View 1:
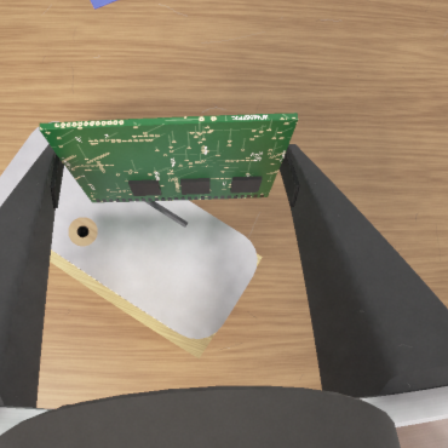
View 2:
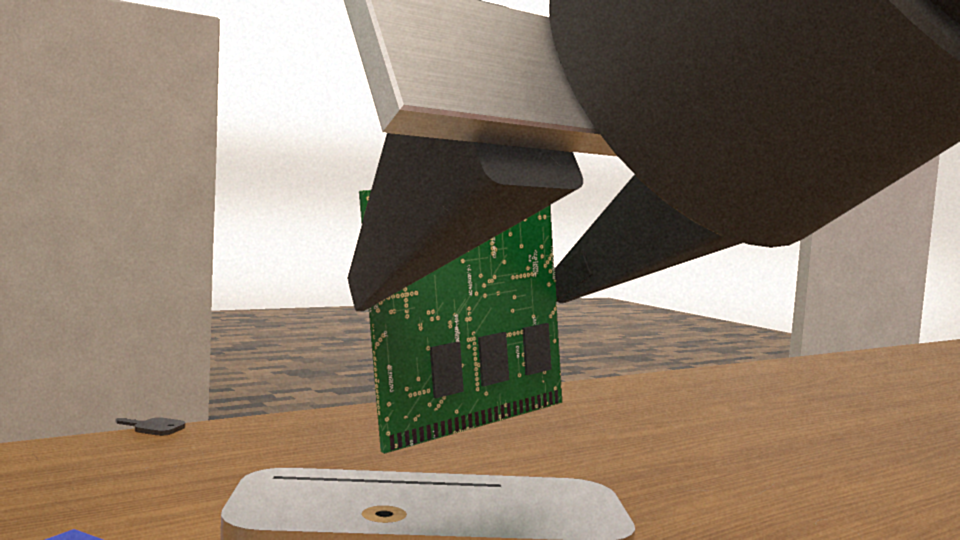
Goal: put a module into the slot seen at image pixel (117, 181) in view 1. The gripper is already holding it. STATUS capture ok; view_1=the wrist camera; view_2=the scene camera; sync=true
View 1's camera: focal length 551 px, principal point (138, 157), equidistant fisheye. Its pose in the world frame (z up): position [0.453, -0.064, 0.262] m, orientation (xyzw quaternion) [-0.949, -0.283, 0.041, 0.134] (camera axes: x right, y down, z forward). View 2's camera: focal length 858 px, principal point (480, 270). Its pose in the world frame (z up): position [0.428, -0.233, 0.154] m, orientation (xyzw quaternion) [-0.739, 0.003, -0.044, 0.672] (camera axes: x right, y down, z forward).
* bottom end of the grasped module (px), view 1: (179, 198)
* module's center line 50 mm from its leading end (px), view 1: (169, 137)
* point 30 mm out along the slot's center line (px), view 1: (113, 155)
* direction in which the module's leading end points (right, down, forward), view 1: [0.11, 0.34, 0.93]
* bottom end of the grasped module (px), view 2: (478, 426)
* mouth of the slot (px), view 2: (388, 481)
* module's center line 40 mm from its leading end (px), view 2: (466, 264)
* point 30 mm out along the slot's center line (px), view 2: (394, 359)
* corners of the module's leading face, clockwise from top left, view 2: (383, 451), (556, 402), (560, 403), (386, 453)
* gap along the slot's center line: 13.6 mm
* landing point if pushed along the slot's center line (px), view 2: (475, 480)
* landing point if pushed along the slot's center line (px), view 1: (176, 206)

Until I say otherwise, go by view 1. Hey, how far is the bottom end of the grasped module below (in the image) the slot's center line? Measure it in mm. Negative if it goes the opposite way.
8.7

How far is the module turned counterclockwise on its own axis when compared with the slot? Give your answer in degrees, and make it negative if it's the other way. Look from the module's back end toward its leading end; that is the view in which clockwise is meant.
33.2

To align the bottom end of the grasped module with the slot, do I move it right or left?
left

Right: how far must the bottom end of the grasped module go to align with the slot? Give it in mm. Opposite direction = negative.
-19.6

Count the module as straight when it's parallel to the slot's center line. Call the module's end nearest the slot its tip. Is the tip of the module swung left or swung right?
It's swung right.

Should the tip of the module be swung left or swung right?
It should be swung left.

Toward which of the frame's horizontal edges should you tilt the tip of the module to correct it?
Toward the top edge

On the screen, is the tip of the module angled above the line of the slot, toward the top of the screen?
No

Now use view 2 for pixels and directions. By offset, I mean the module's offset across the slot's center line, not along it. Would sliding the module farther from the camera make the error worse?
Yes
